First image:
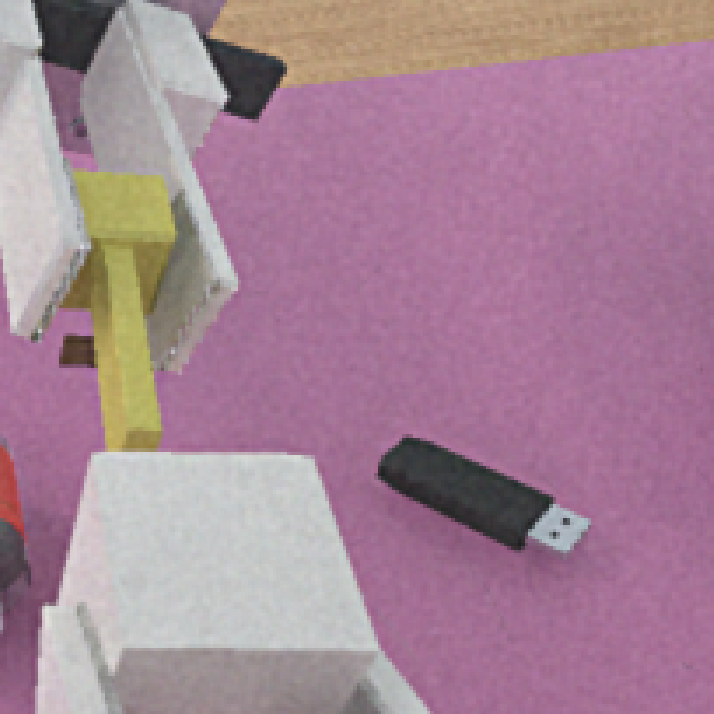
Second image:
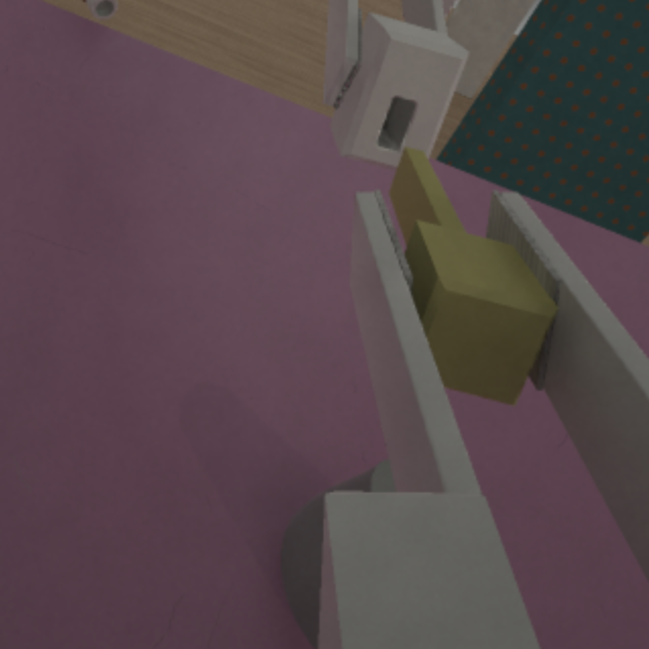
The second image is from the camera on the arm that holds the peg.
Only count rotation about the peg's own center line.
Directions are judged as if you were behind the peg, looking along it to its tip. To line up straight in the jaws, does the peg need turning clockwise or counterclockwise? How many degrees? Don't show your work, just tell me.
Counterclockwise, 14 degrees
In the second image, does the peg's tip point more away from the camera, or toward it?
Away
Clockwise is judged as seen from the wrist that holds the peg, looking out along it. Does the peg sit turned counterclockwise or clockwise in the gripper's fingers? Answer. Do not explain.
Clockwise
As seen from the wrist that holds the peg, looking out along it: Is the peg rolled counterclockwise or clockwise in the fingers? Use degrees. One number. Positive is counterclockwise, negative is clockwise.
-14
